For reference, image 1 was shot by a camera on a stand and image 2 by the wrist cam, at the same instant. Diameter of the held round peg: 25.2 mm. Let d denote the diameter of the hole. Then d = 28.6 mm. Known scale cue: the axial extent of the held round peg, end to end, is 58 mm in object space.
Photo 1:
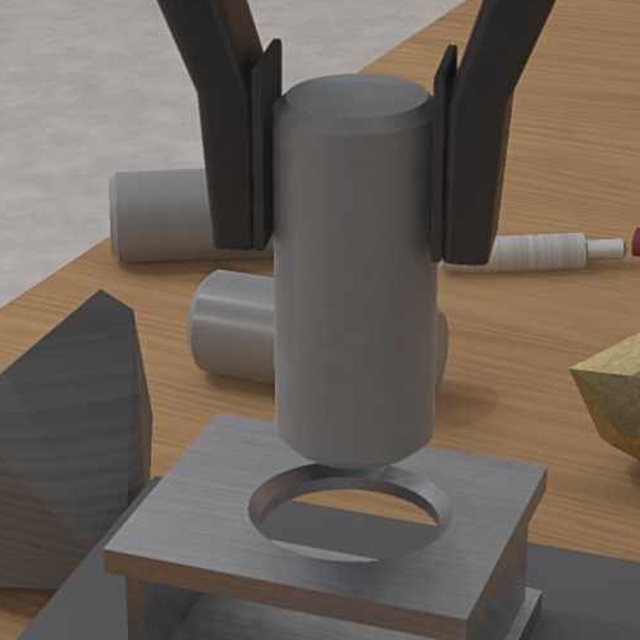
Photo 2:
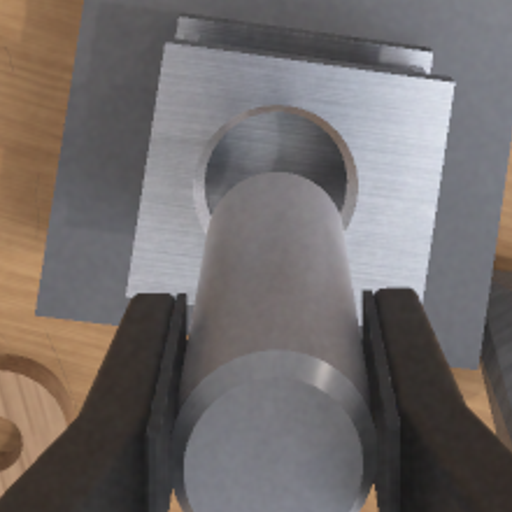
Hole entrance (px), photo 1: (349, 509)
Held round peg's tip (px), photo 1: (354, 437)
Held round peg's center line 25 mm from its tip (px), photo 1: (355, 295)
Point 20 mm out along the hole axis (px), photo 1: (349, 397)
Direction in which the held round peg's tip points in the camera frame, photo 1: [0.06, 0.92, 0.39]
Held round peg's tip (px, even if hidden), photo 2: (275, 235)
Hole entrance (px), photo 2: (276, 187)
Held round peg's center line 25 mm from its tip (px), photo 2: (275, 311)
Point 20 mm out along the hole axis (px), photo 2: (275, 234)
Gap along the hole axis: 10.6 mm
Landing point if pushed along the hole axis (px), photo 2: (275, 210)
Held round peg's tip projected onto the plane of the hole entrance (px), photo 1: (354, 495)
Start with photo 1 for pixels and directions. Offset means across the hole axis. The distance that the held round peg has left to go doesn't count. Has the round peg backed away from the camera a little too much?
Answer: Yes
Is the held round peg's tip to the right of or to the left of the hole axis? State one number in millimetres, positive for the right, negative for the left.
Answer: 0.8
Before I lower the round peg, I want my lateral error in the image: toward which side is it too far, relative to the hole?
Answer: The right.
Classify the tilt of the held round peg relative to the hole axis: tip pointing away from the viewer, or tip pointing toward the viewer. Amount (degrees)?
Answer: 0 degrees
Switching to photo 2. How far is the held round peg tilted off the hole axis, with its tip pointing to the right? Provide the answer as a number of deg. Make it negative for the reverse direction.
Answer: 0
